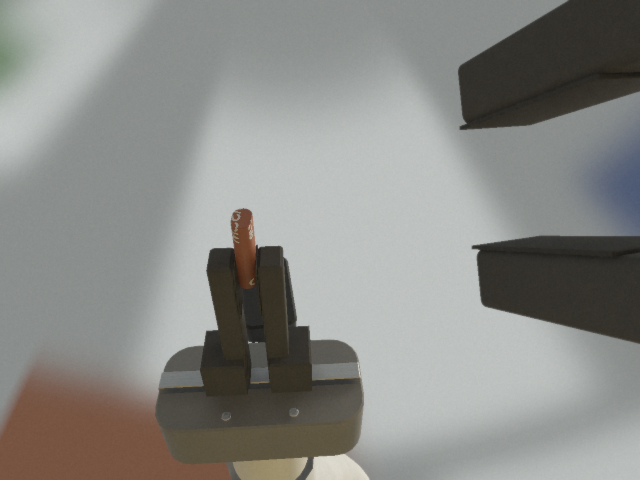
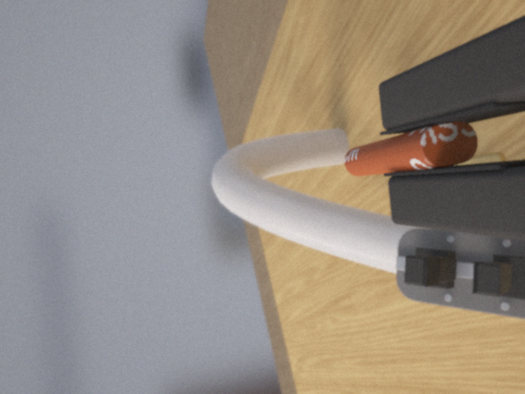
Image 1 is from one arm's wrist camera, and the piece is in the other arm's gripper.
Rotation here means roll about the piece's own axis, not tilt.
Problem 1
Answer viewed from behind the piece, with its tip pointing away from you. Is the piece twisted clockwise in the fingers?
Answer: no
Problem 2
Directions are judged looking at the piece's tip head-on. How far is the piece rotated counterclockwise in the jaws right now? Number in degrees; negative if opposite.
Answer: -5
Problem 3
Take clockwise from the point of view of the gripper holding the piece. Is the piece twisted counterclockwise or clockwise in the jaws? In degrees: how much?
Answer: counterclockwise, 5°
